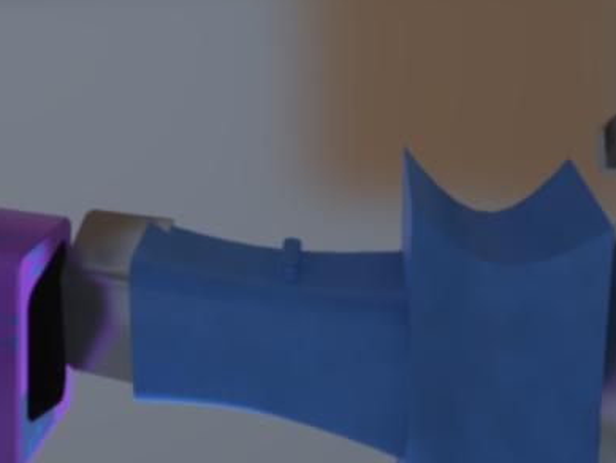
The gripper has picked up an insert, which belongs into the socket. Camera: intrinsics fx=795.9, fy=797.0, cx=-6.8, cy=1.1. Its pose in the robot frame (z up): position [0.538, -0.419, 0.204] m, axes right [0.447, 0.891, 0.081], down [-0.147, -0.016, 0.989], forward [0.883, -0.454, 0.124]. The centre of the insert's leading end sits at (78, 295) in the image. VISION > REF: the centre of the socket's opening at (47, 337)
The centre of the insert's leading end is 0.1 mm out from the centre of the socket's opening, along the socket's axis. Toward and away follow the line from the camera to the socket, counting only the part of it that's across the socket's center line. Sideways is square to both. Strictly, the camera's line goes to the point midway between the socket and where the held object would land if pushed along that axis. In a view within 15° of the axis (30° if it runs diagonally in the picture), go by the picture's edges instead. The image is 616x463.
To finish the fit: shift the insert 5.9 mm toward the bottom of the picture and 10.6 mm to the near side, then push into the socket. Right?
Not yet. Twist the insert 9.9° clockwise, as seen from its back end. Then make that move, and push it straight in.
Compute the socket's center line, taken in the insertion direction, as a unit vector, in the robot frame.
[-0.04, -1.00, -0.03]
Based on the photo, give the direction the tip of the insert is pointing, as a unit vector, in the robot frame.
[-0.04, -1.00, -0.03]
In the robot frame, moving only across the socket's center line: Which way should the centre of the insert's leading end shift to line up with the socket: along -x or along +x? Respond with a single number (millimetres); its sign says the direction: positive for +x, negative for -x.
-12.1
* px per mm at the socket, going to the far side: 2.5
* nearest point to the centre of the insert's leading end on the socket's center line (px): (48, 337)
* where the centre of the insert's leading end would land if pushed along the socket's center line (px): (77, 295)
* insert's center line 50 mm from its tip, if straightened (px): (487, 366)
